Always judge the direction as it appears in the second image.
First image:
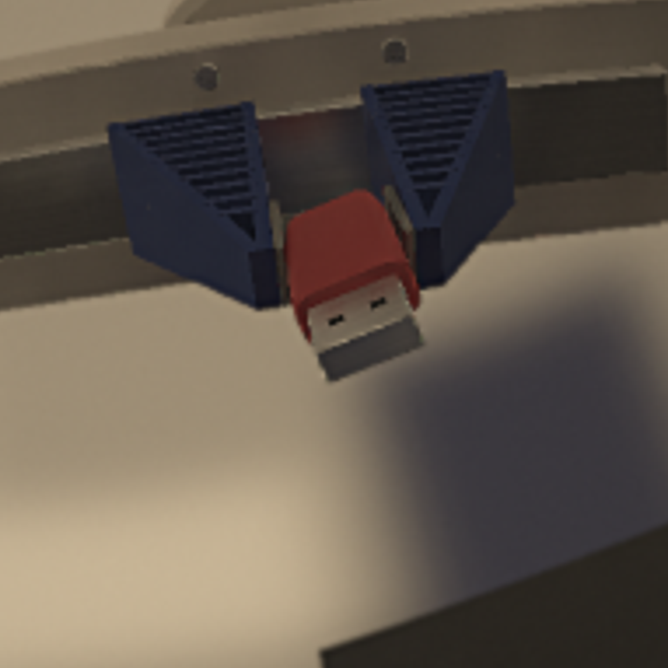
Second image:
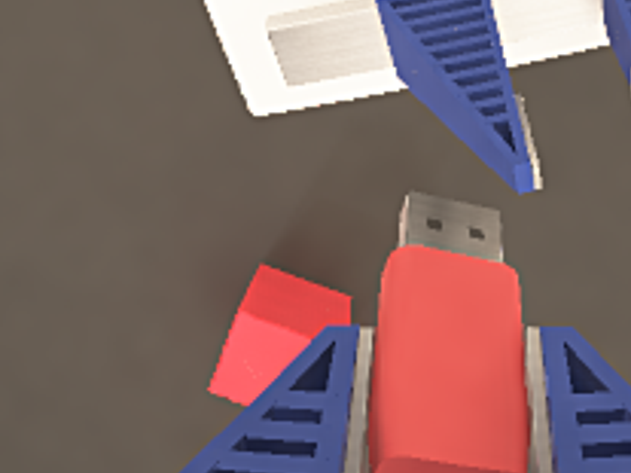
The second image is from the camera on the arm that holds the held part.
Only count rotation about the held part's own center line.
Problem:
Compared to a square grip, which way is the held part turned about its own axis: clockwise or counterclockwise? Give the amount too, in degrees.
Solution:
Clockwise, 16 degrees
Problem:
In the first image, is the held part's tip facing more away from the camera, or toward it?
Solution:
Toward
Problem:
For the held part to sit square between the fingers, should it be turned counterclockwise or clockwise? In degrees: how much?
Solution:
Counterclockwise, 16 degrees
